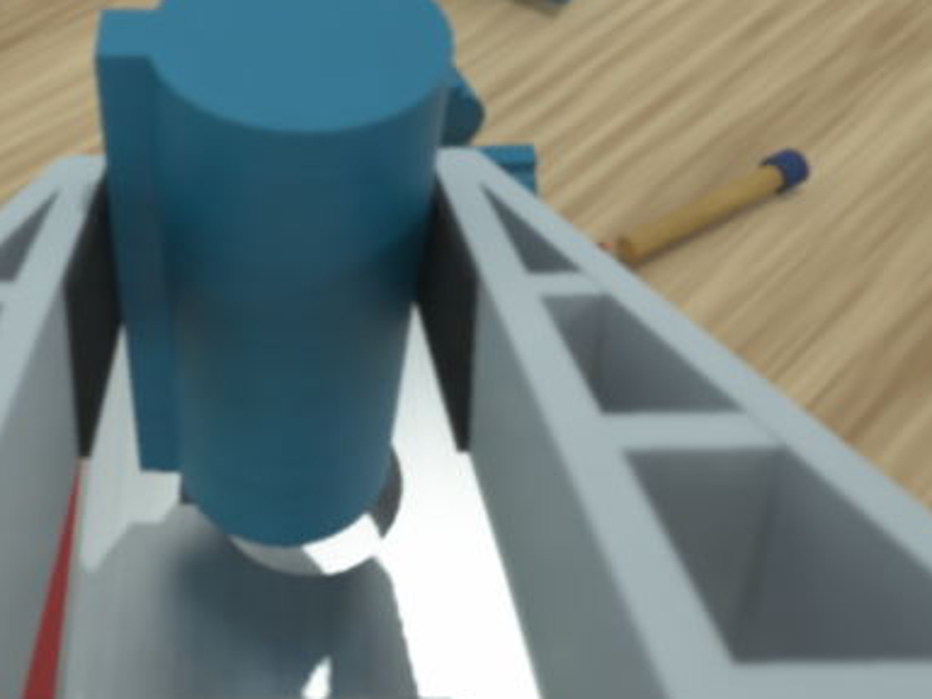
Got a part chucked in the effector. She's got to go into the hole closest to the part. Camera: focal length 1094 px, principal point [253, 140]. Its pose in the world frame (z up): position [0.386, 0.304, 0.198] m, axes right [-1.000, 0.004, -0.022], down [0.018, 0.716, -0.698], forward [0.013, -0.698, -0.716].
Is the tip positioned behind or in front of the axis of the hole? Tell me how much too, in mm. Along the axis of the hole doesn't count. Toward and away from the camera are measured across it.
in front, 4 mm

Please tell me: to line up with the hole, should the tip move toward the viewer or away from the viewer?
away

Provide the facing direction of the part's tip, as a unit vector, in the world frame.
[0.03, 0.08, -1.00]

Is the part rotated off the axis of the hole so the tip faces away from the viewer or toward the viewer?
toward

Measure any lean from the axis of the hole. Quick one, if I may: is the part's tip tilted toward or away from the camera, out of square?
Toward

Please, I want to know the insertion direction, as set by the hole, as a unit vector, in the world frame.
[0.00, 0.00, -1.00]

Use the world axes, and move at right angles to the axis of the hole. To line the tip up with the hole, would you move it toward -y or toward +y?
-y

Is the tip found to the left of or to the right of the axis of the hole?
left

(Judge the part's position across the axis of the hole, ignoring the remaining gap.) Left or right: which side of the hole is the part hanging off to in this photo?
left

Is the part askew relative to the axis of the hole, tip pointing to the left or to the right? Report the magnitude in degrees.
left, 1°

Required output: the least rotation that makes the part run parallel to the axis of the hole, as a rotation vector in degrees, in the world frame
[-5, 2, 0]
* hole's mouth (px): [306, 478]
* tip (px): [282, 448]
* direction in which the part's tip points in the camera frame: [-0.01, 0.75, 0.66]

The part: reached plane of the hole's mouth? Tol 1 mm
no
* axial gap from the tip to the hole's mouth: 16 mm
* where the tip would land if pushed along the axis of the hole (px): [282, 510]
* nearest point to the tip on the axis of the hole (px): [308, 415]
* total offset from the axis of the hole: 5 mm
